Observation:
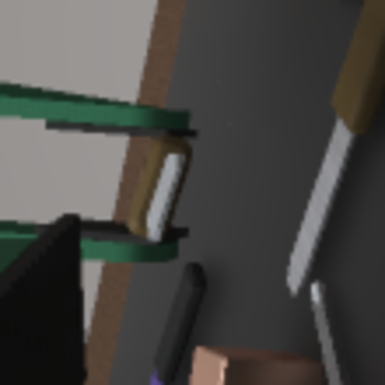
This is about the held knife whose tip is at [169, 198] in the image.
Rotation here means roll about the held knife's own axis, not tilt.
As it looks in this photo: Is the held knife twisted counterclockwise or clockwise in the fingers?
Clockwise
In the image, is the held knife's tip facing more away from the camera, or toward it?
Toward
